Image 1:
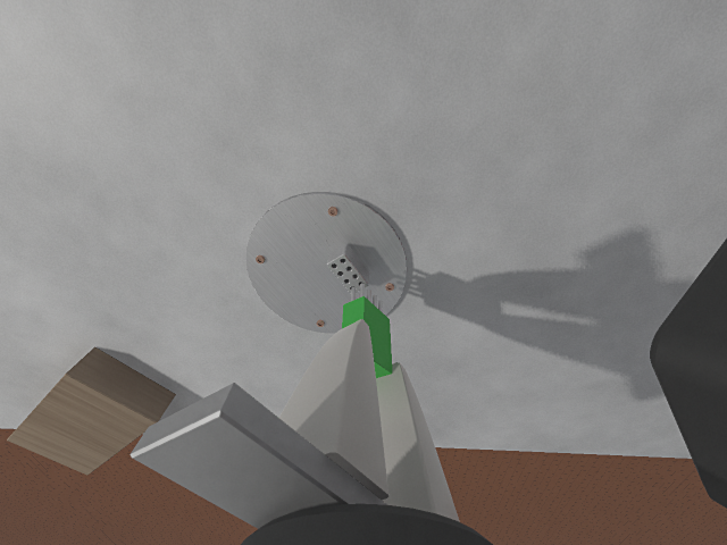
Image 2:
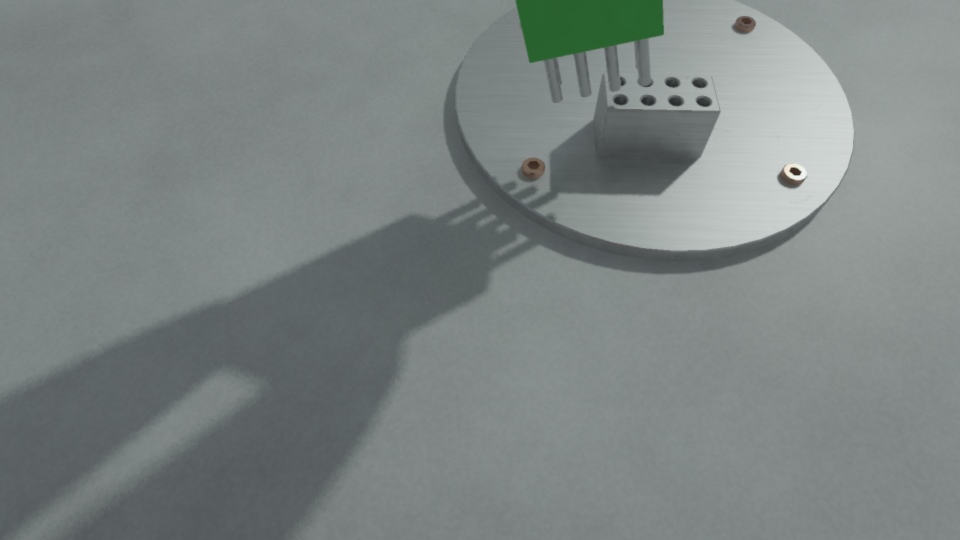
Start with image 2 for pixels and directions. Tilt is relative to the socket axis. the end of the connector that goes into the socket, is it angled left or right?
right
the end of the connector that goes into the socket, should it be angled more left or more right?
left
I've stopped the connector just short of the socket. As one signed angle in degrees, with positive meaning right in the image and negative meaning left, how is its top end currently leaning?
-16°
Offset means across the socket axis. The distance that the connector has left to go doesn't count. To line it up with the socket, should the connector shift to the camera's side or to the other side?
the other side
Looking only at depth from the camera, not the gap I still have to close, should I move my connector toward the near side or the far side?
Toward the far side.
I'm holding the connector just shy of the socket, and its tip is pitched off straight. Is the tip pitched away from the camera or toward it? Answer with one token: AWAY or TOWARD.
TOWARD
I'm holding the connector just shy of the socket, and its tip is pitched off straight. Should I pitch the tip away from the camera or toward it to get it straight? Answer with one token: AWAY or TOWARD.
AWAY
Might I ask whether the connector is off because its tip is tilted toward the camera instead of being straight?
Yes
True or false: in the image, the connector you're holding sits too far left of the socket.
True
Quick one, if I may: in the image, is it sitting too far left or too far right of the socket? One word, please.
left
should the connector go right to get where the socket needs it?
yes
